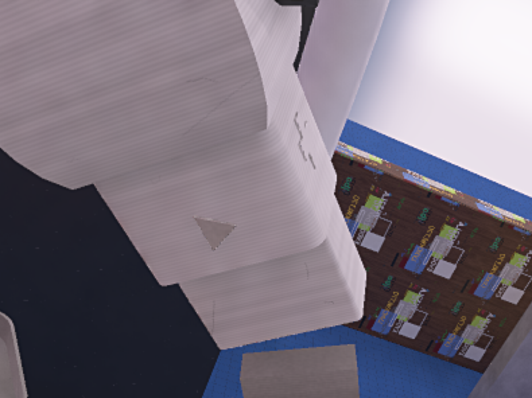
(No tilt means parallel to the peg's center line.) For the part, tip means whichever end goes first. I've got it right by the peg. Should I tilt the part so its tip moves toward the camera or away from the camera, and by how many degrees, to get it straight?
Tip toward the camera, 2°
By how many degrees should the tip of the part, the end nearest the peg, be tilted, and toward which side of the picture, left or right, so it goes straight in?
16° to the left
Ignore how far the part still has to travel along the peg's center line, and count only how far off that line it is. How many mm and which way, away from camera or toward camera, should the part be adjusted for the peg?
5.0 mm toward the camera.
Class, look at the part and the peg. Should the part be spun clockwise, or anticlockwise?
anticlockwise
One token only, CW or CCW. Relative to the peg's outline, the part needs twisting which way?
CCW
